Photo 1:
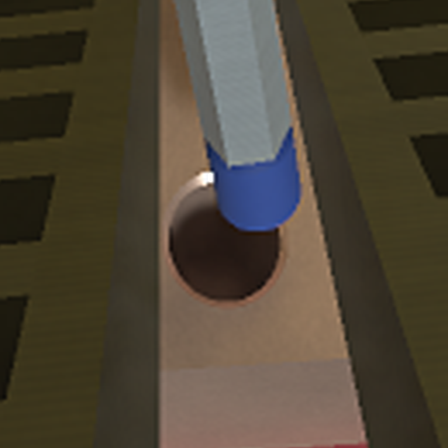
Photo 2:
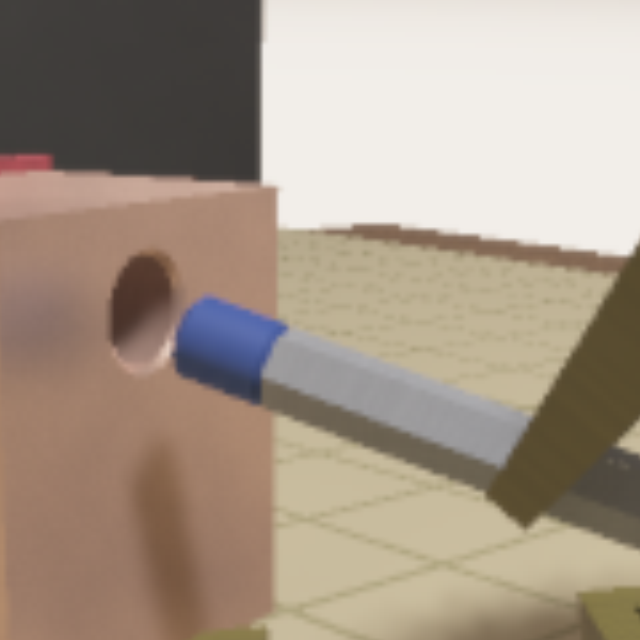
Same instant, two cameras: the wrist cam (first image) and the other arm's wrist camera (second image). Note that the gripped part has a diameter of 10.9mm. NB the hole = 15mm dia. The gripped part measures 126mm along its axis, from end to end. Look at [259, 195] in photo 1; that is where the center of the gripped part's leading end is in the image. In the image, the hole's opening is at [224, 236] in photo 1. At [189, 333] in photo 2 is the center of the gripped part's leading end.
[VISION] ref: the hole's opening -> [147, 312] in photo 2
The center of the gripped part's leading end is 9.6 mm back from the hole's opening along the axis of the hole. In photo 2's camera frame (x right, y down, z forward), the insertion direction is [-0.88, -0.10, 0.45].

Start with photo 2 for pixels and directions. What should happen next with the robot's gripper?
Swing the gripped part's rear end 13° up in the image and 13° closer to the camera, pivoting on its leading end. Move the gripped part 2 mm up in the image and 4 mm farther from the camera. Then guide it straight in.
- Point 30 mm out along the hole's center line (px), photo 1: [240, 137]
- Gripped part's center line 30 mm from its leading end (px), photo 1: [228, 26]
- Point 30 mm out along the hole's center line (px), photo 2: [344, 336]
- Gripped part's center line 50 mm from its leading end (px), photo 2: [558, 472]
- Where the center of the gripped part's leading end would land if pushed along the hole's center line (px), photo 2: [129, 326]
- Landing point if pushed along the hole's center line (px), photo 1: [253, 224]
